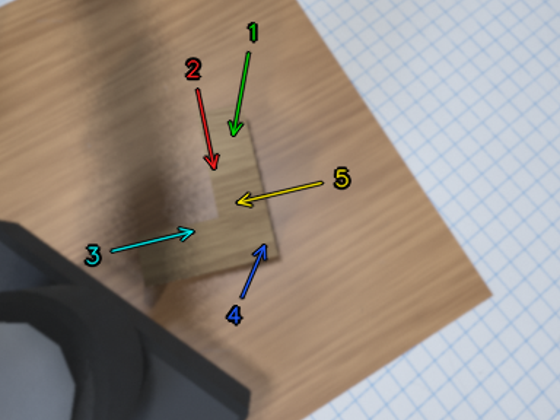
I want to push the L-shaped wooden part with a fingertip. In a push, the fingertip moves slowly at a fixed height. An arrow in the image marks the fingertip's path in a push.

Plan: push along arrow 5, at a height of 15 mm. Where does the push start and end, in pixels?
From (321, 182) to (238, 202)

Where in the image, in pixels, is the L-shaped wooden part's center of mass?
(220, 207)

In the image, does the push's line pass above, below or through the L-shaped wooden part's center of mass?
Through it

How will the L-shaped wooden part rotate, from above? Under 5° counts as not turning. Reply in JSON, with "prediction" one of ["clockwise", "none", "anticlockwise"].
{"prediction": "none"}
